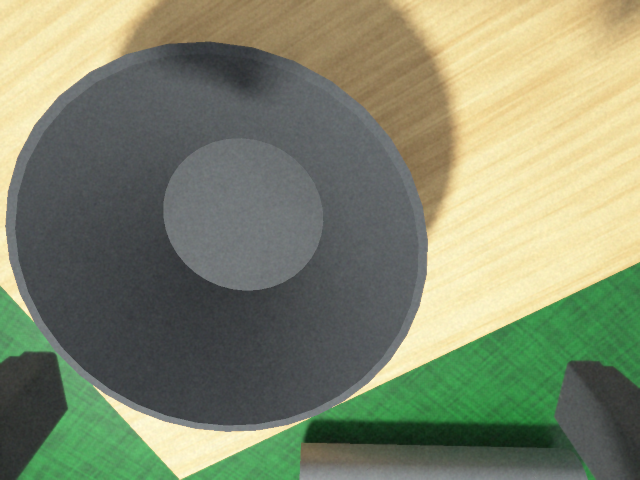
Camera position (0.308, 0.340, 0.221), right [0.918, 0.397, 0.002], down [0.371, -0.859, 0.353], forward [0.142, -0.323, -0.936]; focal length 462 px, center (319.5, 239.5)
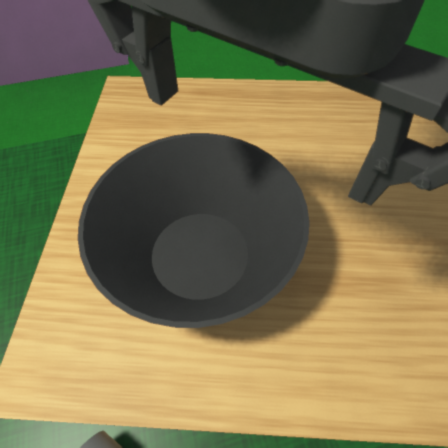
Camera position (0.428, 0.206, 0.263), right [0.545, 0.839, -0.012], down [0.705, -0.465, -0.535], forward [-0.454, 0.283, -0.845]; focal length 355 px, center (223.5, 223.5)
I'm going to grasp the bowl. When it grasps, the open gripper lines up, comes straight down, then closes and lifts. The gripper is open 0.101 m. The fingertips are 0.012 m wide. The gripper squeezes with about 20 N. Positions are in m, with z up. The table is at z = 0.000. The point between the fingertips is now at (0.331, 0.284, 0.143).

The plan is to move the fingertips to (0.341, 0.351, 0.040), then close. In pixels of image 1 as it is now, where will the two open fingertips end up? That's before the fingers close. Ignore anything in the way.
(273, 70) and (546, 77)

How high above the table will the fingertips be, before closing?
0.040 m

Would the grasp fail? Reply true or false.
true
